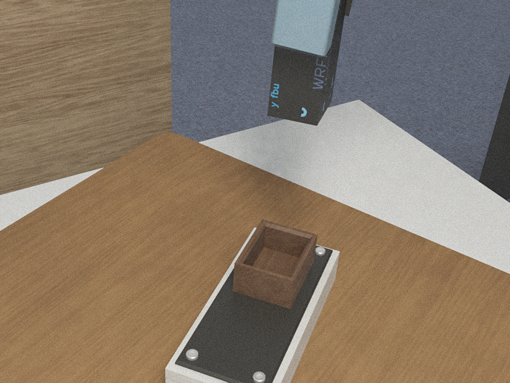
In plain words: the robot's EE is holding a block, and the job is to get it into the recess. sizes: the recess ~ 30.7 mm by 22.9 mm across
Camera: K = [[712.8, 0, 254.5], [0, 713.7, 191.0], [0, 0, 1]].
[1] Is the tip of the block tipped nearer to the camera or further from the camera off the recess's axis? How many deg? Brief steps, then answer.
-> If it were straight, the block would be seen about 62° from end-on
It's seen about 67° from end-on
Its top leans 67 - 62 = 5° further from the camera, so its tip points nearer to the camera
=> 5° nearer
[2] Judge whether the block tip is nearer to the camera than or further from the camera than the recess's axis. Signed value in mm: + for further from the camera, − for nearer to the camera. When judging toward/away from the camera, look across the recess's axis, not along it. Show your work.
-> Tip at [300, 108], recess at [277, 248]
Gap along the axis ≈ 63.1 mm
Pushed straight in, it lands at [288, 219]
Its miss has a component of 29.7 px further from the camera
Scale that way ≈ 1.28 px/mm
Offset = 29.7 / 1.28 = 23.2 mm
=> 23.2
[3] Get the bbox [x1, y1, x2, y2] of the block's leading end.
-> [267, 92, 331, 126]
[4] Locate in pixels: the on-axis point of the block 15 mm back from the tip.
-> [304, 76]
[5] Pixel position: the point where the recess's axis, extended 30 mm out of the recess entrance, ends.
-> [282, 197]
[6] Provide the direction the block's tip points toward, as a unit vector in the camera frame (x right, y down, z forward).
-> [-0.09, 0.86, 0.50]
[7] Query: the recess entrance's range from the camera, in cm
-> 33.9 cm
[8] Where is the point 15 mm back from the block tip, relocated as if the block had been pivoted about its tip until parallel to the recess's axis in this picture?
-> [303, 78]
